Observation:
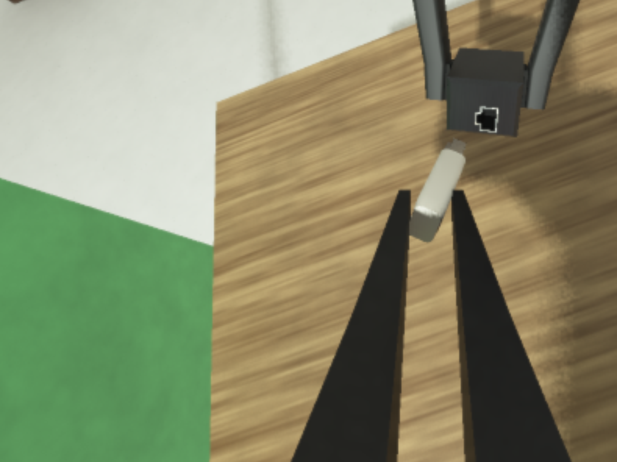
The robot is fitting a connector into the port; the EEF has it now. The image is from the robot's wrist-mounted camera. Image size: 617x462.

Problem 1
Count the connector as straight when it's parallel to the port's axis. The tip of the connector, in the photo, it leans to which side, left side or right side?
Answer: right
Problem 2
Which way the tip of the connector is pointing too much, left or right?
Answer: It points too much to the right.
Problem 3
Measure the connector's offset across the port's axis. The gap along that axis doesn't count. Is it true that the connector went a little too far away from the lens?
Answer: Yes
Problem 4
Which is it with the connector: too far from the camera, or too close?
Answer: Too far from the camera, 18.1 mm.
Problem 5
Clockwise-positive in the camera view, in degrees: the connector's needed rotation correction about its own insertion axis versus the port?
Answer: -15.9°
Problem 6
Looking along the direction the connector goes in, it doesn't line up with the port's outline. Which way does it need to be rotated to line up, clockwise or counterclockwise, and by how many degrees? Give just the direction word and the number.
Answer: counterclockwise 15.9
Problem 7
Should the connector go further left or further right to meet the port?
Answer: right
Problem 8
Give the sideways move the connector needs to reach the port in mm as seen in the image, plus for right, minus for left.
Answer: +12.0 mm
